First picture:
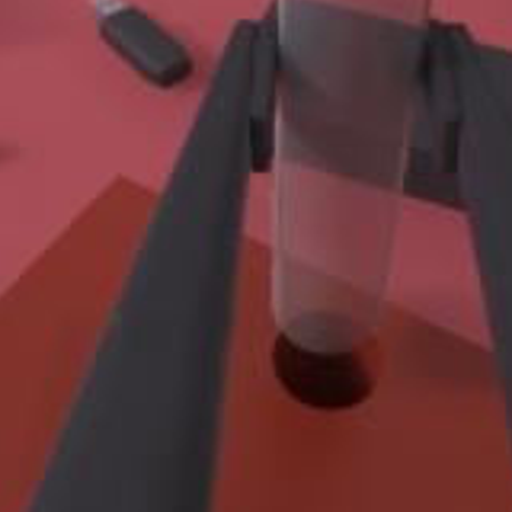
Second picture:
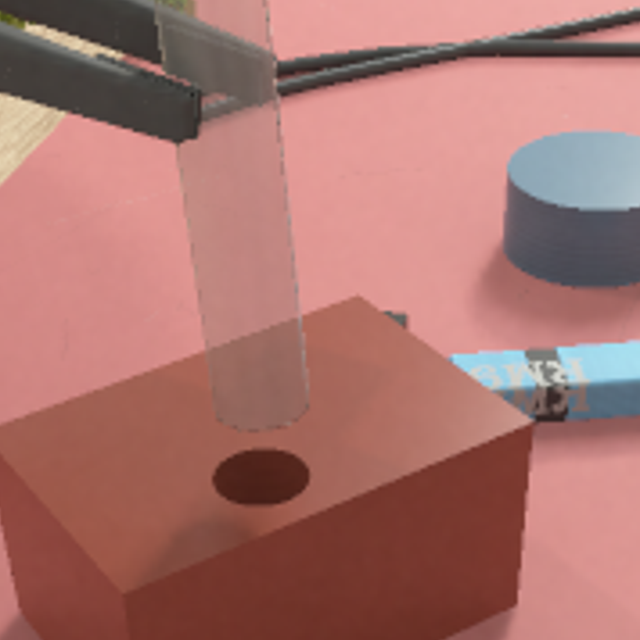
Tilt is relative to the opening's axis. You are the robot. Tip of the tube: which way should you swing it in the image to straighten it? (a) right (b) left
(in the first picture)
b

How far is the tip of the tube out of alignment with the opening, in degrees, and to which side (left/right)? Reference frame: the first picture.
3 degrees, right

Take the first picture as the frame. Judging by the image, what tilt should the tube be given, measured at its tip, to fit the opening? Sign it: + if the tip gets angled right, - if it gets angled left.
-3°

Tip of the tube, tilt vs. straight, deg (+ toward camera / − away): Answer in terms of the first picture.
-7°

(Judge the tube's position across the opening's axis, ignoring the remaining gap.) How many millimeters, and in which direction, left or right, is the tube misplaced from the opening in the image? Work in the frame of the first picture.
2 mm, left

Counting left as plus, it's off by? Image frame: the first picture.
2 mm
